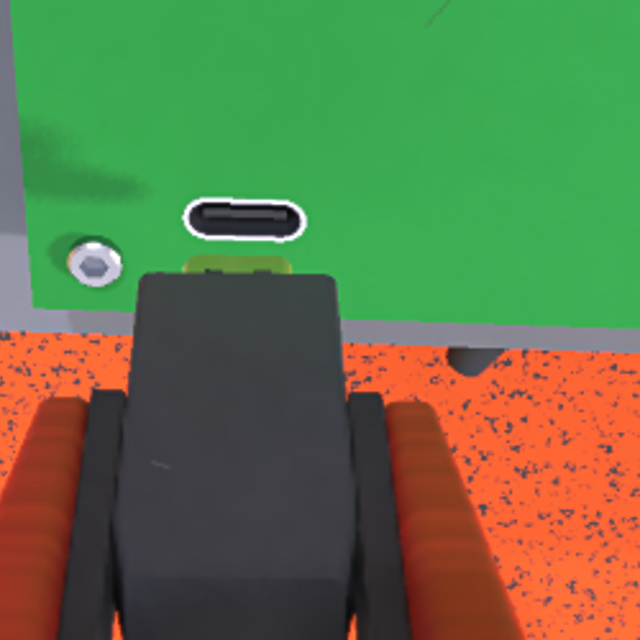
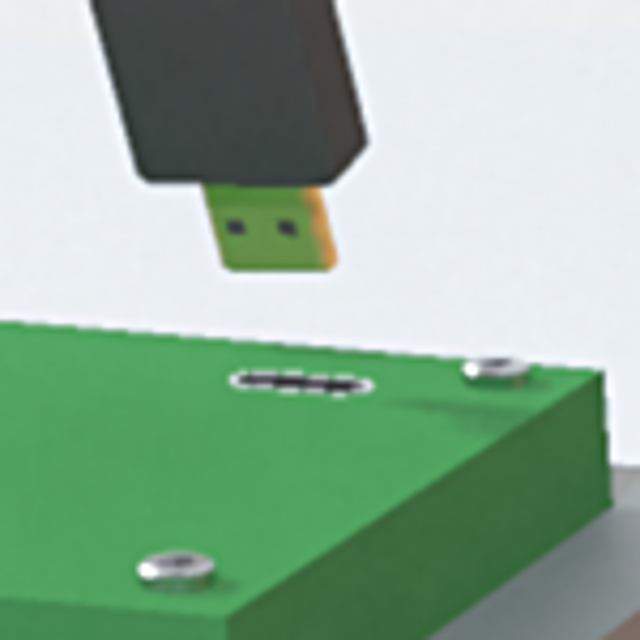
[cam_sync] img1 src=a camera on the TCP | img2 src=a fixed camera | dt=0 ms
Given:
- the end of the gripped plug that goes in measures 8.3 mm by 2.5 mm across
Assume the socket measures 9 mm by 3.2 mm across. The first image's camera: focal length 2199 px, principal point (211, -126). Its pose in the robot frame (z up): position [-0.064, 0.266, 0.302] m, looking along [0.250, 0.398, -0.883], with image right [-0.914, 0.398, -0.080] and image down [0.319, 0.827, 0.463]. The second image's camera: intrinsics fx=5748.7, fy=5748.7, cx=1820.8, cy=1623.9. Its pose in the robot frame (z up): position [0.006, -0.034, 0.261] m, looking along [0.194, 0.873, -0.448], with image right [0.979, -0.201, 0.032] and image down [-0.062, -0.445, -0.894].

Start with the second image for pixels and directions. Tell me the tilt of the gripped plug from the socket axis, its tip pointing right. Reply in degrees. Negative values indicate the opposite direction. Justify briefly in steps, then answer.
Tip at (281, 266)
10 mm back along its center line: (244, 123)
If it were straight, that would be at (267, 113)
The difference has a component of 24.5 px left
At about 15.85 px/mm, that's 24.5 / 15.85 = 1.5 mm
Its rear end leans asin(1.5 / 10) = 9° that way, so its tip points right
So: 9
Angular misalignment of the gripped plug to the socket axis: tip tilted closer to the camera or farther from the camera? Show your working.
If it were straight, the gripped plug would be seen about 77° from end-on
It's seen about 67° from end-on
Its rear end leans 77 - 67 = 10° closer to the camera, so its tip points farther from the camera
So: Farther
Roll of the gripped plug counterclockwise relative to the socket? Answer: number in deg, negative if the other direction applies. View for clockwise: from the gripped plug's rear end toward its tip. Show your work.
Across its tip, its midline runs from (224, 265) to (338, 267)
Matched to the socket, that would run from (223, 265) to (339, 267)
So it's rolled about 1° clockwise
So: -1
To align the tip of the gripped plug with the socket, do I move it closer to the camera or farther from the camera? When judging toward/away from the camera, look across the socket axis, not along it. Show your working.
The second image: tip at (281, 266), socket at (301, 383)
The first image: tip at (237, 269), socket at (244, 219)
Let g be the gap along the axis, d the offset away from the second image's camera, and s the offset to the right in the second image
s ≈ -0.6 mm
In the second image it looks 7.6 mm out along the axis: 0.97 g + 0.25 d = 7.6
In the first image it looks 3.8 mm out along the axis: 0.6 g + 0.69 d + 0.42 s = 3.8
Solving: g = 8.1 mm, d = -1.2 mm
So: Farther
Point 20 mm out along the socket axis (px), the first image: (226, 387)
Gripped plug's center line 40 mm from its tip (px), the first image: (235, 564)
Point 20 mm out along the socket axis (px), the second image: (274, 80)
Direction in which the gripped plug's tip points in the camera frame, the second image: [0.08, 0.78, 0.62]
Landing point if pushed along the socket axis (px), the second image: (291, 388)
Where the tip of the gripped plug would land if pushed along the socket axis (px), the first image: (244, 205)
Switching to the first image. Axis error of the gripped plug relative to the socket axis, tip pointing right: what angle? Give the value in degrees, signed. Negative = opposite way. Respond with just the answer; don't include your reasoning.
-3
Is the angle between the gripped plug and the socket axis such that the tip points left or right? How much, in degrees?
Left, 3°
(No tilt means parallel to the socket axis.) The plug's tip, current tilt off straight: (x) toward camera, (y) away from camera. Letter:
y
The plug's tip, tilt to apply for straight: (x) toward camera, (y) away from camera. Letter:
x
